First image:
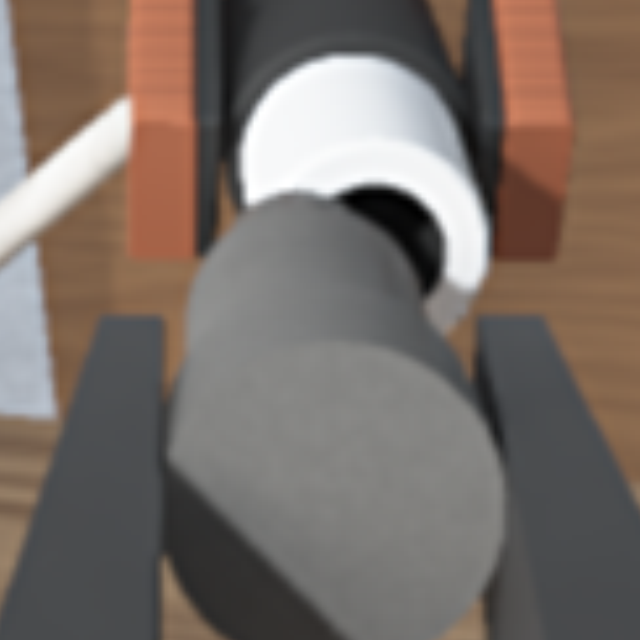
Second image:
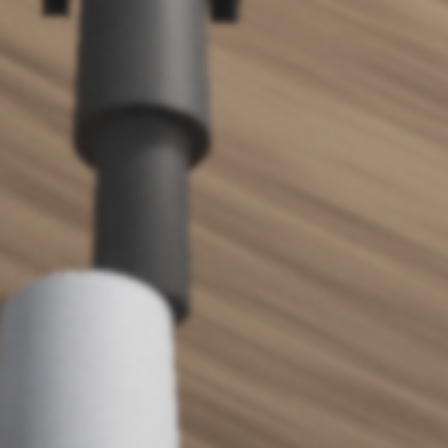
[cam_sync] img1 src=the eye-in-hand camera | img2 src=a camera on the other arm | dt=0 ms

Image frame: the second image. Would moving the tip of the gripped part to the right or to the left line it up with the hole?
Left
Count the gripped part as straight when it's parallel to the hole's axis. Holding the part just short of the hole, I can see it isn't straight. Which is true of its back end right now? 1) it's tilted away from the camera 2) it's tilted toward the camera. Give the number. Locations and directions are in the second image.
2
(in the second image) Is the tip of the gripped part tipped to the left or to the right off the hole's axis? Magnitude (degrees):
Left, 2 degrees
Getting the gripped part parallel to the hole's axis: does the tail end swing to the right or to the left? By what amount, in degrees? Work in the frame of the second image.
Left, 2 degrees
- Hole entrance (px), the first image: (372, 253)
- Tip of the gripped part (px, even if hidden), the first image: (295, 256)
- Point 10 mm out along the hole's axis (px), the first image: (385, 308)
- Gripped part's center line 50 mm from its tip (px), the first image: (326, 470)
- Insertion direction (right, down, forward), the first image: [-0.03, -0.35, 0.94]
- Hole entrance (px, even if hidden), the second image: (85, 319)
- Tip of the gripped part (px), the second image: (141, 312)
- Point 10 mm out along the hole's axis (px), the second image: (85, 232)
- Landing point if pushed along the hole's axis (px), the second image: (141, 319)
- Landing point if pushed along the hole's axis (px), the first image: (295, 252)
